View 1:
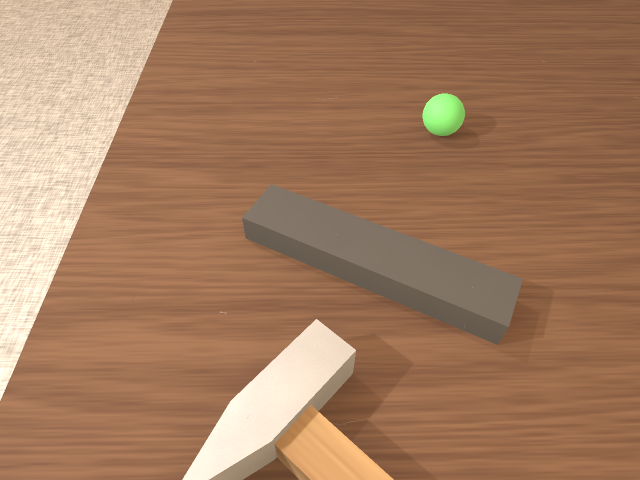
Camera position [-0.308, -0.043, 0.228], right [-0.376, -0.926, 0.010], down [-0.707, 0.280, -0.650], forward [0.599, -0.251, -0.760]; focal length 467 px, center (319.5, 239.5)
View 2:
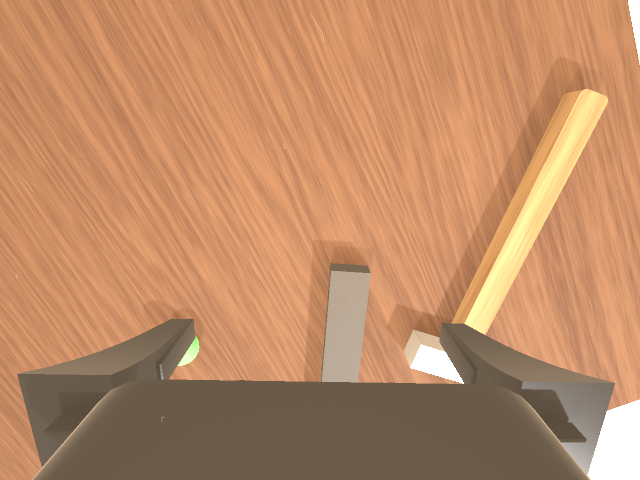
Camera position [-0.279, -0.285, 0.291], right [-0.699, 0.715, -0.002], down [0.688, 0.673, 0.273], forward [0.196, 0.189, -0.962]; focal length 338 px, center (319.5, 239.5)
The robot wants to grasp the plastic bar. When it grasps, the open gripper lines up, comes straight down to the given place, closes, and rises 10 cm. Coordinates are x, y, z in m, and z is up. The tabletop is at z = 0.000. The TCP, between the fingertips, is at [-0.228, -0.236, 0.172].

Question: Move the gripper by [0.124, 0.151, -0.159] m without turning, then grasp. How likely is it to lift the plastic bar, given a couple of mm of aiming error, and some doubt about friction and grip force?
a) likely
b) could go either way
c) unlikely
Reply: a
